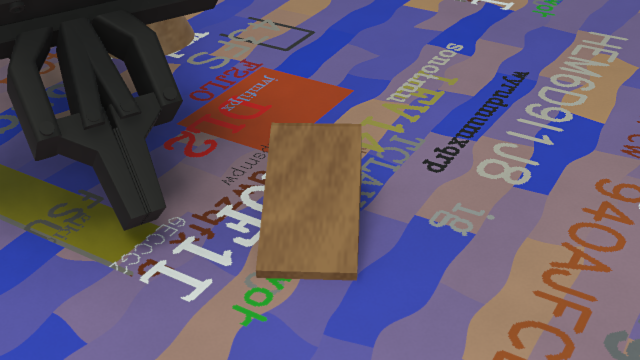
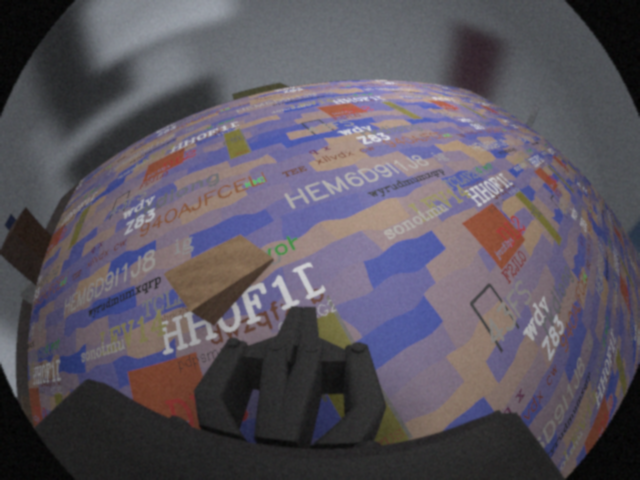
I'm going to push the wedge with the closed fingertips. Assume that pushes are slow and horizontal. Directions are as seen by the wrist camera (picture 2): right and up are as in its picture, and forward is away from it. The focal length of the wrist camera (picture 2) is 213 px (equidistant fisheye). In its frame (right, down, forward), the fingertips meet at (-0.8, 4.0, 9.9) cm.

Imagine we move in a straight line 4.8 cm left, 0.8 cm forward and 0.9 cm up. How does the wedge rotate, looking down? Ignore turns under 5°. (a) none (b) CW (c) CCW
b
